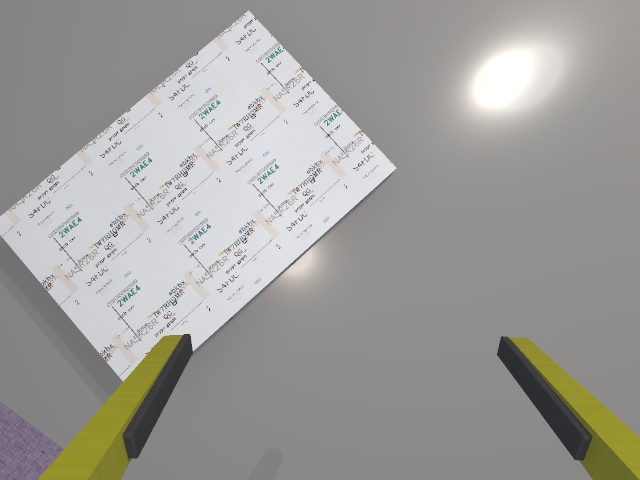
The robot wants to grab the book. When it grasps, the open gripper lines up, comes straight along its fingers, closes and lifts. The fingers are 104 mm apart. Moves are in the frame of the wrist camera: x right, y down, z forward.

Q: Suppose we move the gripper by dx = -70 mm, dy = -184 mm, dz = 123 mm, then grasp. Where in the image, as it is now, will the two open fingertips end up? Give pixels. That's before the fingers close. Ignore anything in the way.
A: (157, 25) and (306, 27)

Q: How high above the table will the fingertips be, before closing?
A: 9 mm

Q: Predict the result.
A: It slips out as the fingers close.

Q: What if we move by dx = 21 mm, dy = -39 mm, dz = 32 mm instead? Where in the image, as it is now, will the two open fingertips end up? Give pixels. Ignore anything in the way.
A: (268, 229) and (508, 231)

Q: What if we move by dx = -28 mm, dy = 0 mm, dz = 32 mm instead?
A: (154, 320) and (394, 322)

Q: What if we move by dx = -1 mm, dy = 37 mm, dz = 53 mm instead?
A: (229, 387) and (440, 388)

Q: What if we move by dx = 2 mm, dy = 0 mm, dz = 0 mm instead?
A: (198, 343) and (504, 345)
